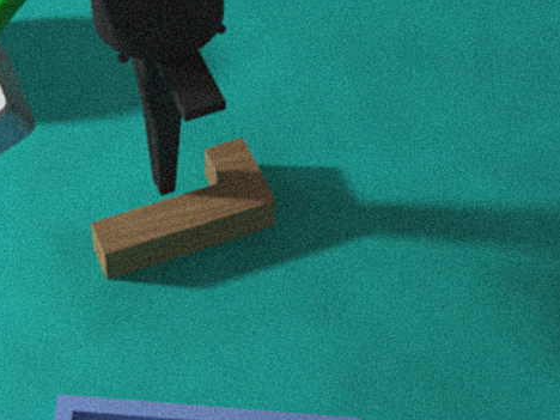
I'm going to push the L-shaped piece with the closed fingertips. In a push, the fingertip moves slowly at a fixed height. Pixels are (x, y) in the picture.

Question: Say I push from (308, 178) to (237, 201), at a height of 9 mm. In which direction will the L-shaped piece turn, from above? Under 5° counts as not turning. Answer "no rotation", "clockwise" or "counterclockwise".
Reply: no rotation
